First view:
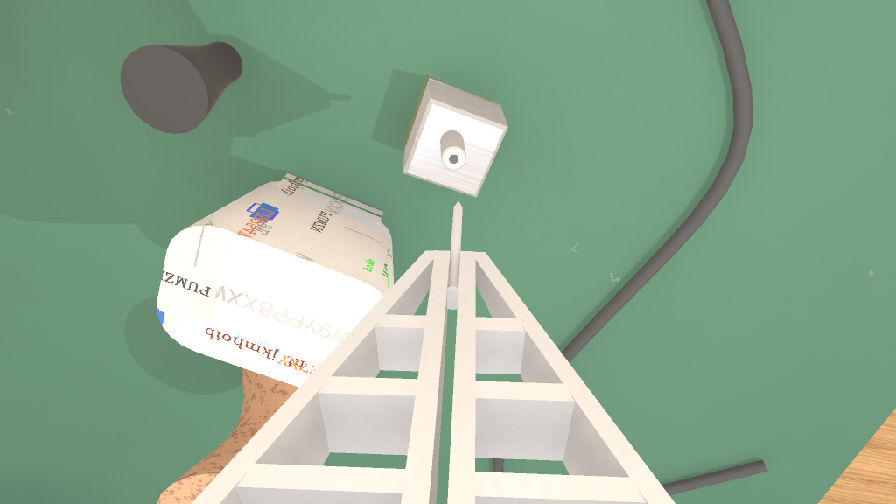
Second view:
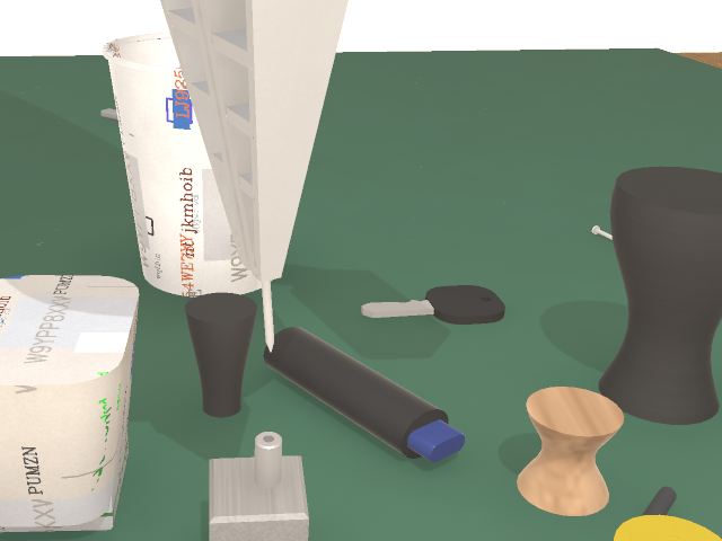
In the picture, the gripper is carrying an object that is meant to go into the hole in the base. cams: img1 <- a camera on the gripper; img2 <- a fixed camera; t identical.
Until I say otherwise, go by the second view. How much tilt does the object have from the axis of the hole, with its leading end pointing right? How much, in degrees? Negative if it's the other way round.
5
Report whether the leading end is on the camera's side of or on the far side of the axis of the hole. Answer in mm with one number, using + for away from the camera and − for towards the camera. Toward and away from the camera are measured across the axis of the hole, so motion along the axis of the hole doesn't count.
0.1
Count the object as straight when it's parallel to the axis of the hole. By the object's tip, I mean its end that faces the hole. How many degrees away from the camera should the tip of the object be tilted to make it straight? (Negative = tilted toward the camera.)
3°
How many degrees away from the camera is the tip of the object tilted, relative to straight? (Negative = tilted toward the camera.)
-3°
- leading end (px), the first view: [458, 201]
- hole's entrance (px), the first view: [453, 159]
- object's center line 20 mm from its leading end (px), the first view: [455, 258]
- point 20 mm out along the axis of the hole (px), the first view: [457, 195]
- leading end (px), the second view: [270, 352]
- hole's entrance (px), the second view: [268, 438]
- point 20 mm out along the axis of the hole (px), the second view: [270, 364]
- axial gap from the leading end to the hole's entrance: 23.0 mm
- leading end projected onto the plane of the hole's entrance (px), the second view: [268, 438]
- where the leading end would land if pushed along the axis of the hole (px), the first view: [453, 158]
